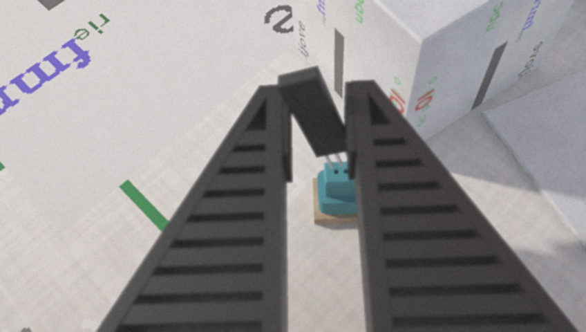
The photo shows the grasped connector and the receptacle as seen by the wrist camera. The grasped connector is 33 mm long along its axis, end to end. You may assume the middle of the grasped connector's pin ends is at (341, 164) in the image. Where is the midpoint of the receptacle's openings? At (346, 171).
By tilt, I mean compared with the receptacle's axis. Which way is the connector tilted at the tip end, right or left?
Right
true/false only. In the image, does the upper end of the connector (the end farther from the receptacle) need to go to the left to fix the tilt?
false
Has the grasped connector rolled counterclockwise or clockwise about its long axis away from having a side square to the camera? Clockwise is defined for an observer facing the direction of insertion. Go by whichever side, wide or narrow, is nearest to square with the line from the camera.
clockwise
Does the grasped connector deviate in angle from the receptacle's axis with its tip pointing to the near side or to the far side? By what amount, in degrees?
3.7 deg to the near side
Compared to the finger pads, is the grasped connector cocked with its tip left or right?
right
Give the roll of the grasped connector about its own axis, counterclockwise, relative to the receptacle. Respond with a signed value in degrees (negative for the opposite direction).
0.0
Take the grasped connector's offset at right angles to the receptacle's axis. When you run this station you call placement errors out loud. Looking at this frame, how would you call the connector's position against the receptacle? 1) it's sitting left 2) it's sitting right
1
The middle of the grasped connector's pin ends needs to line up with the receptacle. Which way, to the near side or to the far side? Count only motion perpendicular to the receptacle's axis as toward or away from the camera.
far side
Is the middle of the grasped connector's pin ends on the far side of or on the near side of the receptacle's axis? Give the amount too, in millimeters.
1 mm to the near side
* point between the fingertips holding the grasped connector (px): (317, 99)
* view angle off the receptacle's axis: 28.5 deg
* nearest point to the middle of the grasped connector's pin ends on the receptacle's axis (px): (346, 160)
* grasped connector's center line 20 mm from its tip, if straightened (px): (343, 119)
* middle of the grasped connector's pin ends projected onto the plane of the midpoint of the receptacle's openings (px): (341, 175)
